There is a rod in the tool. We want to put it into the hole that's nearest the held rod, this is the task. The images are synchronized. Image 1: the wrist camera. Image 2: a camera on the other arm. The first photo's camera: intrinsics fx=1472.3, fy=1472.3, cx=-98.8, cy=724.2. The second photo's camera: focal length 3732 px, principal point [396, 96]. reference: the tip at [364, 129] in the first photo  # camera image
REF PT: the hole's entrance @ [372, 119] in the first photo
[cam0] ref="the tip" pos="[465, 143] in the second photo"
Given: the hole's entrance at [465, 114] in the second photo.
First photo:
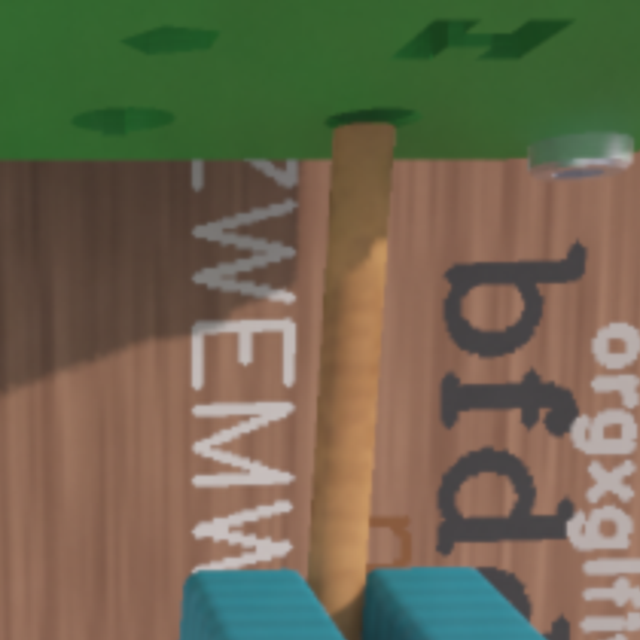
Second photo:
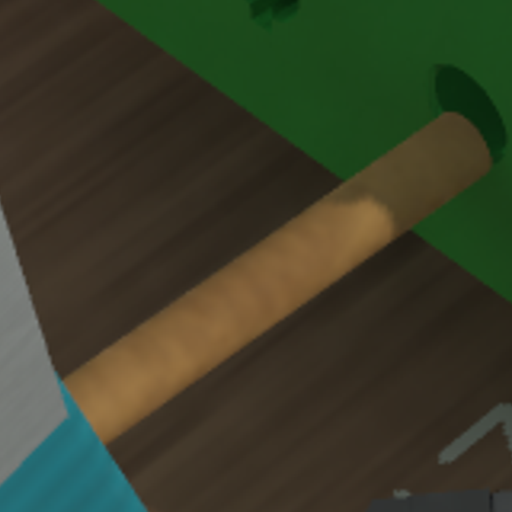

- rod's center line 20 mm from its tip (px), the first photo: [345, 425]
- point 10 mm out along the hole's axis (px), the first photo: [364, 273]
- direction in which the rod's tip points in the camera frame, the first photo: [0.01, -0.99, -0.17]
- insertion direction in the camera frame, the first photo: [0.00, -0.99, -0.17]
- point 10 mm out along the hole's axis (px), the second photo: [332, 209]
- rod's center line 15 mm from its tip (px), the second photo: [262, 286]
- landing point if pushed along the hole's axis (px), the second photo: [467, 141]
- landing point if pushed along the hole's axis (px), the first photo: [364, 127]

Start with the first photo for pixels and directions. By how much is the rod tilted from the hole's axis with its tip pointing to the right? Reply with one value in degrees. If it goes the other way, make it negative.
1

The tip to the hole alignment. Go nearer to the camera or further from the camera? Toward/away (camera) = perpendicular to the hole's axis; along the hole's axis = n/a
nearer
